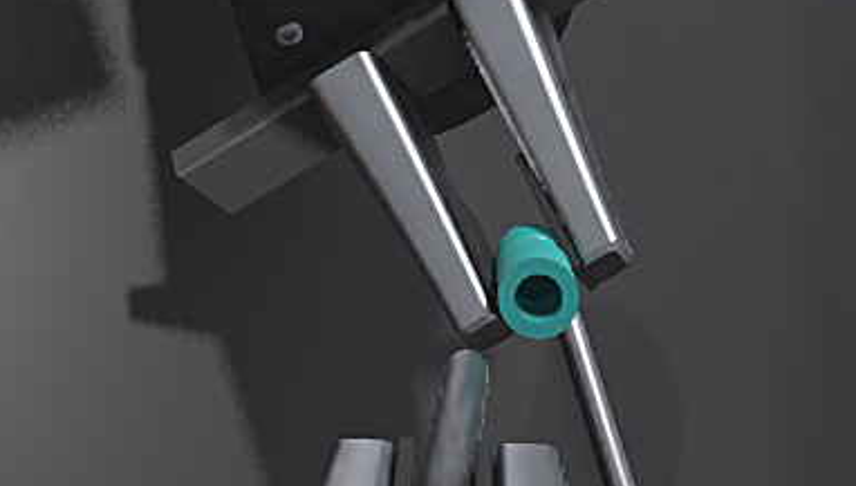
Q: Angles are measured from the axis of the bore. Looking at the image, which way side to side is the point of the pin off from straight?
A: Right

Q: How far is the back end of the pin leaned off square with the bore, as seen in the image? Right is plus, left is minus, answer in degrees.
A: -3°

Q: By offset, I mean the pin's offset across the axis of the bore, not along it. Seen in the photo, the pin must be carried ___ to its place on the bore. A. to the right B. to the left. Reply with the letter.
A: A

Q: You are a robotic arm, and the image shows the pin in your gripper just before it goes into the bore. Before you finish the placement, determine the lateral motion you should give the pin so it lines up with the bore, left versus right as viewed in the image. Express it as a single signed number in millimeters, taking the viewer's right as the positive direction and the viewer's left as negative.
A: +10 mm

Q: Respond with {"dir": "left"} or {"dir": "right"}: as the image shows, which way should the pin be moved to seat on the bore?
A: {"dir": "right"}

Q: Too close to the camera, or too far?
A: Too far.
